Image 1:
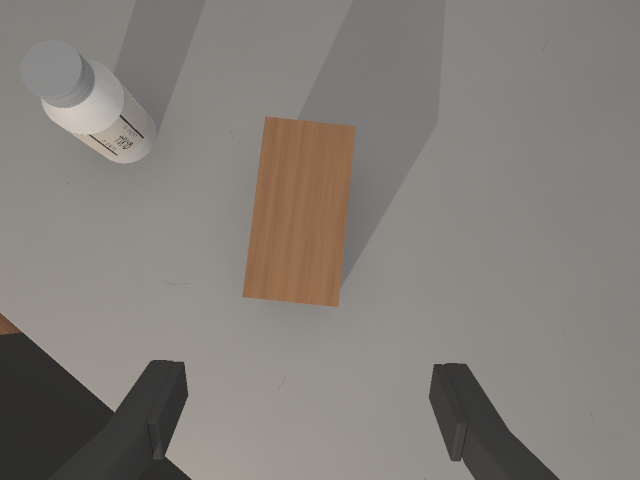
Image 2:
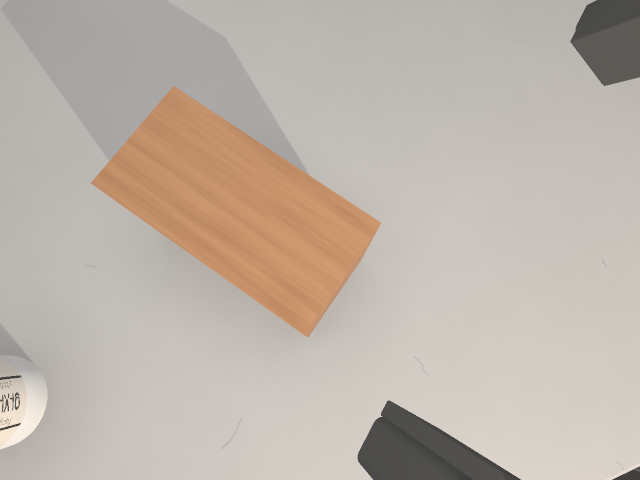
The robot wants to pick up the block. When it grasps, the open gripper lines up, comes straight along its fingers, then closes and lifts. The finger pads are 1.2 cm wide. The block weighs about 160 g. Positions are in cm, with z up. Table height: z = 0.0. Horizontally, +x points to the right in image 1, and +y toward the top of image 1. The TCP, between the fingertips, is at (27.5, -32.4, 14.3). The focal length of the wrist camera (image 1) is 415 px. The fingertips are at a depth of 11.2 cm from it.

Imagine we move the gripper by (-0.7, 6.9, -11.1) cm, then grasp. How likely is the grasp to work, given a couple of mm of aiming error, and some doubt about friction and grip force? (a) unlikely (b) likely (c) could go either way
b
